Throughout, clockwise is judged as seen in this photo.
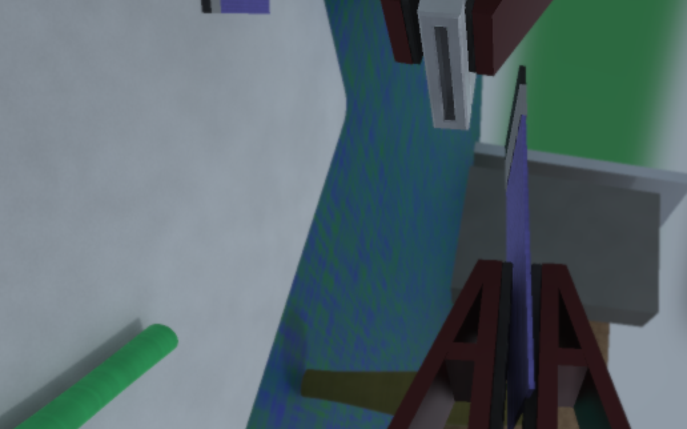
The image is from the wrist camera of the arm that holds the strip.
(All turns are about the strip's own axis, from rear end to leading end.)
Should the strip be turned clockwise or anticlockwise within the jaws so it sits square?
Anticlockwise
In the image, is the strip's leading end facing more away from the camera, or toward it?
Away
